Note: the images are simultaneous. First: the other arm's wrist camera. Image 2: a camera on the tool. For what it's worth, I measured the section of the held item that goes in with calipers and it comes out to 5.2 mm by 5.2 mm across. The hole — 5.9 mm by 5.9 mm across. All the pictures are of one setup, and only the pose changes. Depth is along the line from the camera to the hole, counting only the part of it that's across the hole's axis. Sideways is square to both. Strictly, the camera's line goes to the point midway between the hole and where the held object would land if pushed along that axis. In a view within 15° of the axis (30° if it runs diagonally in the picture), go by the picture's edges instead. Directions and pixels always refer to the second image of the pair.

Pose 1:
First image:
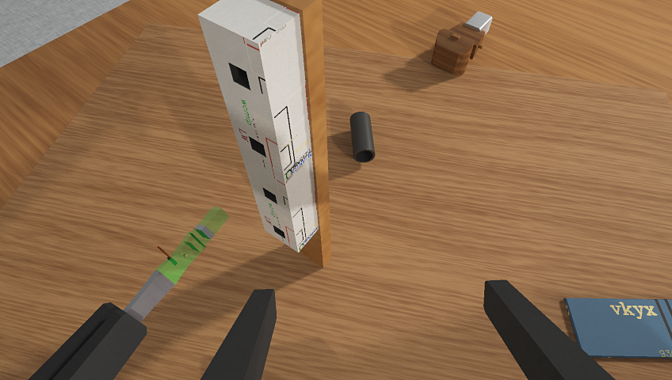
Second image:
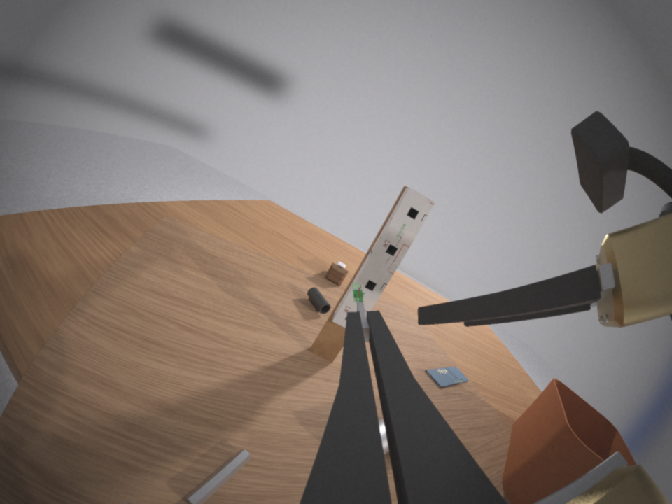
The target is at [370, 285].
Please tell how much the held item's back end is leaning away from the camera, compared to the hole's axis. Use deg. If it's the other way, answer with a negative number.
3.2

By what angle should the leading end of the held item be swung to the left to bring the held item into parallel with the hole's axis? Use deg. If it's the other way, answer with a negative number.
-4.9

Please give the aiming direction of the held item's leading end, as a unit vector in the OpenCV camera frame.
[0.00, -0.25, 0.97]

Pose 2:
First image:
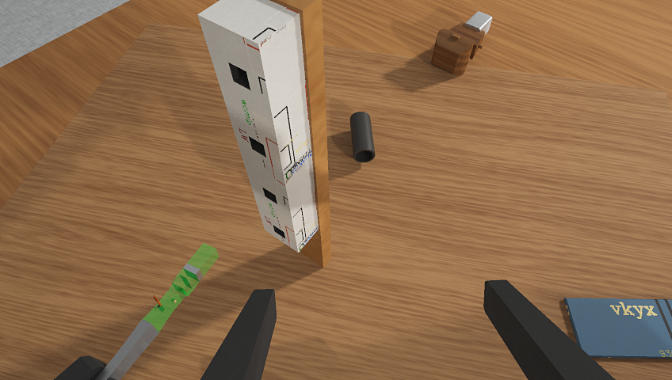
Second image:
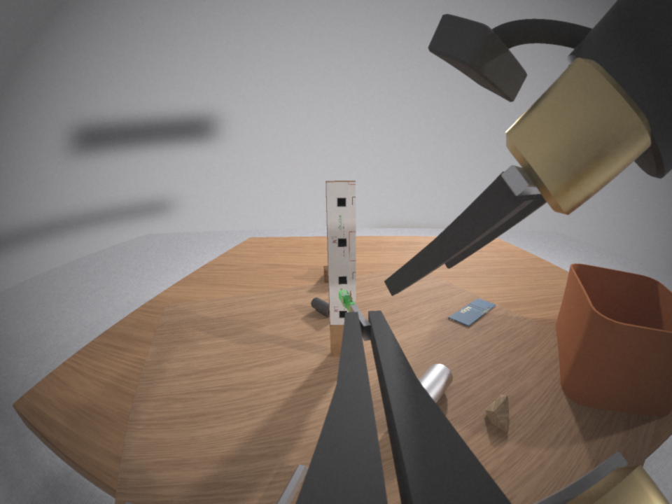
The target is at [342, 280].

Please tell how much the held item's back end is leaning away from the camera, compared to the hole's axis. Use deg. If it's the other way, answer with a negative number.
-4.9

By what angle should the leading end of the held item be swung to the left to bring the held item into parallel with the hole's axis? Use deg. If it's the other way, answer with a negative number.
-10.1

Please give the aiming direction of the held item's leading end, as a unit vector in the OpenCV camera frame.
[-0.17, -0.16, 0.97]

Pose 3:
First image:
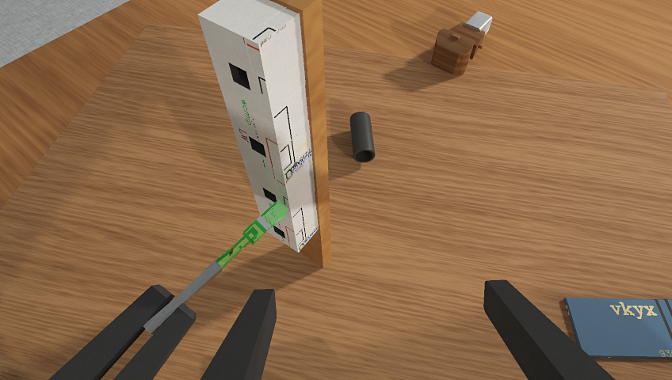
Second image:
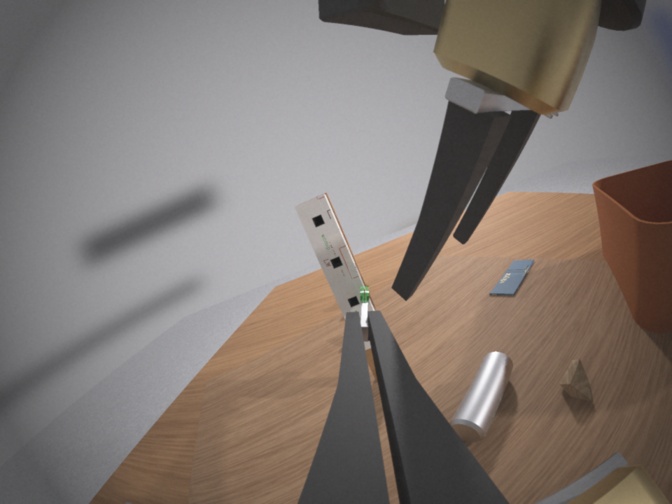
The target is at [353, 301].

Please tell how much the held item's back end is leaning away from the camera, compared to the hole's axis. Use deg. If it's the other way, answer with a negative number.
0.8

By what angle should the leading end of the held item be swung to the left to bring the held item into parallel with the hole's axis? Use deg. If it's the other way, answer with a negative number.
4.3

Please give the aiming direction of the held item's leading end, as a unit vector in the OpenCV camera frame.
[0.10, -0.20, 0.97]

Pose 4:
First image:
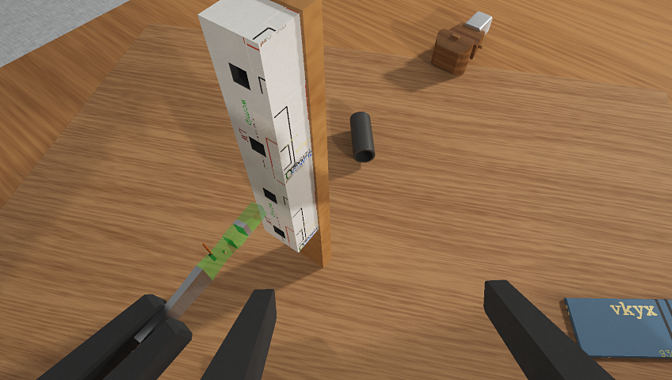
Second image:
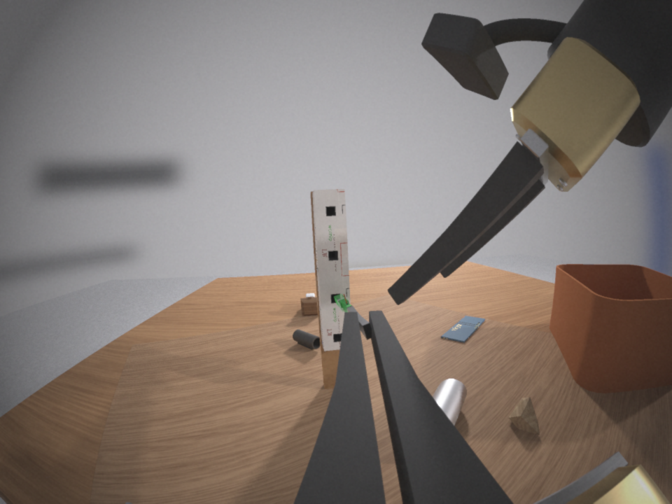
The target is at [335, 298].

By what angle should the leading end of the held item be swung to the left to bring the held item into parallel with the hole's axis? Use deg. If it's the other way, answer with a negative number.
-3.9

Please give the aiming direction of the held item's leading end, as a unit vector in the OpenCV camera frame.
[-0.21, -0.09, 0.97]
